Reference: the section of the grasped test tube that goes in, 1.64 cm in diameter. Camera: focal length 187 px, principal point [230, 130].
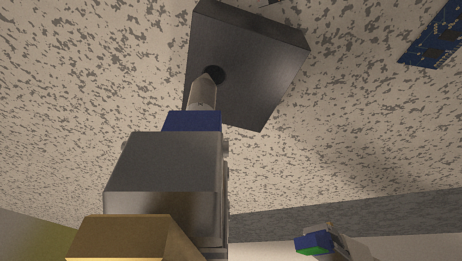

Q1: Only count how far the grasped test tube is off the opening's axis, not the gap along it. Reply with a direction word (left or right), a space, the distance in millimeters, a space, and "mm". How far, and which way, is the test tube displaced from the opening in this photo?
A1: left 5.8 mm
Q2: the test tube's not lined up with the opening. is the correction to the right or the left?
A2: to the right
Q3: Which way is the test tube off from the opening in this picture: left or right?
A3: left
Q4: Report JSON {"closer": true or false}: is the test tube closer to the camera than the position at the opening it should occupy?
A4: {"closer": true}
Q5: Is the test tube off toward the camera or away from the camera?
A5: toward the camera
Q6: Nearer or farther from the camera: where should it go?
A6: farther
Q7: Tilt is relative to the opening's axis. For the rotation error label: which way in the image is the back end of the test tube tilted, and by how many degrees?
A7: Right, 5°
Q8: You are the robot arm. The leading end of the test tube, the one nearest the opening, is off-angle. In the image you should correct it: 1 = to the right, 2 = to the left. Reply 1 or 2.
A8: 1
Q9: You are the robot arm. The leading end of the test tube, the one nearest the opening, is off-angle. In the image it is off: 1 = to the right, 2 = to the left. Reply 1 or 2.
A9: 2
